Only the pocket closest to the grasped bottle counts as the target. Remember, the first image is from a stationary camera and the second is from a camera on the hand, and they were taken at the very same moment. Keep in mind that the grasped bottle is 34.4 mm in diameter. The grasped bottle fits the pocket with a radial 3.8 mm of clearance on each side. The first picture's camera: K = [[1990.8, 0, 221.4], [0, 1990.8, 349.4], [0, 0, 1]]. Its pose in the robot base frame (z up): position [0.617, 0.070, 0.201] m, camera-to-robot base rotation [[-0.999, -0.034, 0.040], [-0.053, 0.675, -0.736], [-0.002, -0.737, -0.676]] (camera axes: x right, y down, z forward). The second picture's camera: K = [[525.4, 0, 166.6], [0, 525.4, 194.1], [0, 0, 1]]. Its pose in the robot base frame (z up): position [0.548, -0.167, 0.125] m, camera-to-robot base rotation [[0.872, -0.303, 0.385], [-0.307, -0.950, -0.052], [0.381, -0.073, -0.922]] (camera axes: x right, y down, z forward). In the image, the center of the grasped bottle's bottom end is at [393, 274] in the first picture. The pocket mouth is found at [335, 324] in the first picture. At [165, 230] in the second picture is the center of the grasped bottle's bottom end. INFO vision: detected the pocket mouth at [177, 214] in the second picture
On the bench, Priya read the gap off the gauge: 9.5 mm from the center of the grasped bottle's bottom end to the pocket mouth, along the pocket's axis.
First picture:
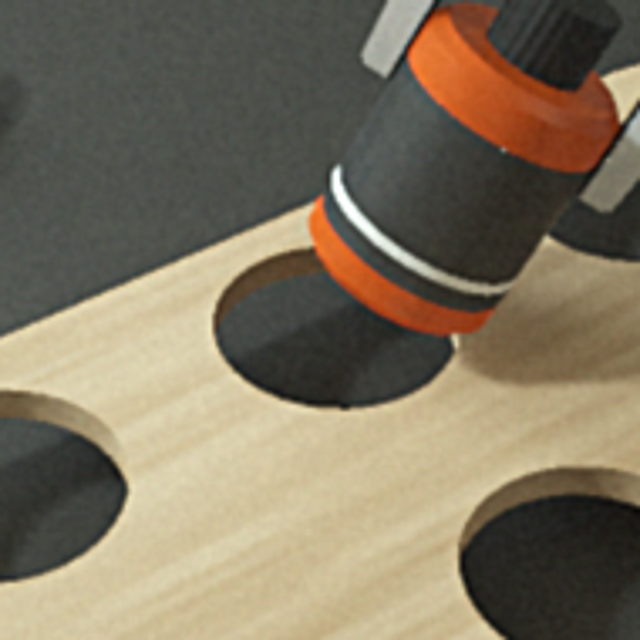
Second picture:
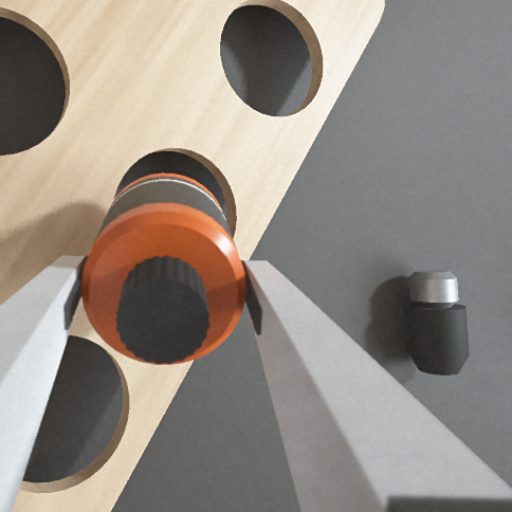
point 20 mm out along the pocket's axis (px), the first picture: [339, 232]
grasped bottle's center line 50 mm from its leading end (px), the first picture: [553, 27]
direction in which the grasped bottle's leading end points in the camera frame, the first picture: [-0.45, 0.74, 0.49]
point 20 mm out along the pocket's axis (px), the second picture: [206, 212]
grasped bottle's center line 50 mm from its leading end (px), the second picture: [163, 307]
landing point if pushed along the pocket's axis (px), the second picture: [153, 231]
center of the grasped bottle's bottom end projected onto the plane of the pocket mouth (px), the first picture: [389, 317]
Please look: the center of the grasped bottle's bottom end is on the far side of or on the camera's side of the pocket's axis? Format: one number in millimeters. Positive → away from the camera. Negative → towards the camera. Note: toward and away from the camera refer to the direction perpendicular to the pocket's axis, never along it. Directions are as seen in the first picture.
2.4
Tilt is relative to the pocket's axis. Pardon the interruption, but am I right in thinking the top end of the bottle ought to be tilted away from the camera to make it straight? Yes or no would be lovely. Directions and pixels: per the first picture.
No
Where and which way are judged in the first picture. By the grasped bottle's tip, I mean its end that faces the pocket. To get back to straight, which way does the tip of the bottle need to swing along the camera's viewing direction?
Away from the camera
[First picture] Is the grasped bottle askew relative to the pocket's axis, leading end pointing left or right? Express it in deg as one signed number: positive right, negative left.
-26
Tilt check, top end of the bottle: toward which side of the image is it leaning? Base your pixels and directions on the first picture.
Right
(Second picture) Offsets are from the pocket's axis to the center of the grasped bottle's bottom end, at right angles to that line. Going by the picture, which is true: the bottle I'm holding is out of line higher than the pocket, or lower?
lower
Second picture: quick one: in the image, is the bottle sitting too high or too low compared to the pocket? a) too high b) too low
b
